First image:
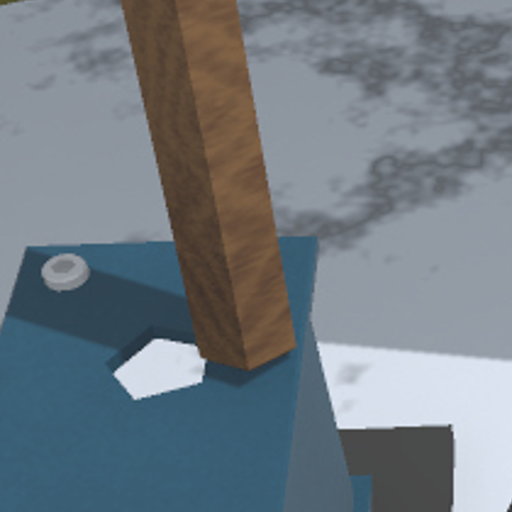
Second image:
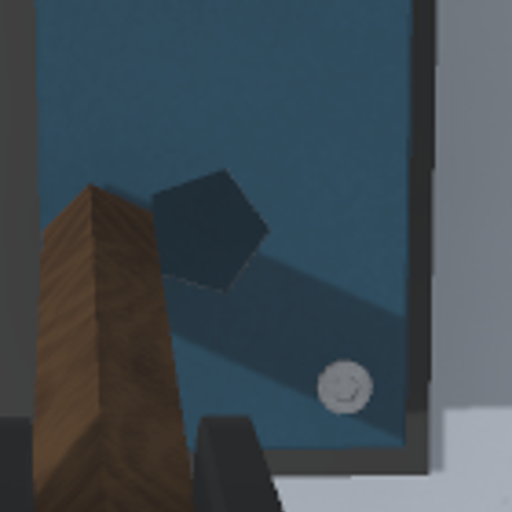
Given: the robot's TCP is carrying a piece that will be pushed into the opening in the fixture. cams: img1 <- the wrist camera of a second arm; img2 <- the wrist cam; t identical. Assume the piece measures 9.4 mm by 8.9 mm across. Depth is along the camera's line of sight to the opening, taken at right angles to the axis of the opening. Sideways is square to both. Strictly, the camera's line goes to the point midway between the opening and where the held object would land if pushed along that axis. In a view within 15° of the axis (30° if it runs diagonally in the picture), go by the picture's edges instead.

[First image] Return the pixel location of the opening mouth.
(160, 361)
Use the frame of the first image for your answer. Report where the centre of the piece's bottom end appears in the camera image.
(249, 349)
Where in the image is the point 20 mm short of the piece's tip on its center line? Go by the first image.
(212, 164)
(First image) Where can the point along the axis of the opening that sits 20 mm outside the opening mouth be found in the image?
(103, 203)
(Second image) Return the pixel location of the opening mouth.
(205, 232)
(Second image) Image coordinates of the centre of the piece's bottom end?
(99, 238)
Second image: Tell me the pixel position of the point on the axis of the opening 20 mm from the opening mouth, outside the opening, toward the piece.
(227, 247)
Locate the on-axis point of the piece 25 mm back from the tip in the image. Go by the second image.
(105, 330)
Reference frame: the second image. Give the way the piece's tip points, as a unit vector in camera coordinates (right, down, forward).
[0.03, -0.39, 0.92]
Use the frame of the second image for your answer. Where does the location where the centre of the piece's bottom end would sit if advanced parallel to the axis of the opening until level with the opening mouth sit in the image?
(99, 237)
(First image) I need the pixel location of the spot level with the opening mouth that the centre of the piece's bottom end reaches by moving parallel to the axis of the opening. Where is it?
(251, 355)
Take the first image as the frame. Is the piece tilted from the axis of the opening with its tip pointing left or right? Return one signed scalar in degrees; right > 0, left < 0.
-4.9
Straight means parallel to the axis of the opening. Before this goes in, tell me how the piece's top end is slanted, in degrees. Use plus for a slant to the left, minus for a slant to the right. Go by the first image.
-4.9°
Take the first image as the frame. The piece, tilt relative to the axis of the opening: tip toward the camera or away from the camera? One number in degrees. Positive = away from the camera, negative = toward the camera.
-11.1
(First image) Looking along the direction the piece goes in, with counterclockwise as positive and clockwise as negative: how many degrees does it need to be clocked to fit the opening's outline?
-27.1°
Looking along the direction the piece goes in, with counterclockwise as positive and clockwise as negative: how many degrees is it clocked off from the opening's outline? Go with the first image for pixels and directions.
27.1°
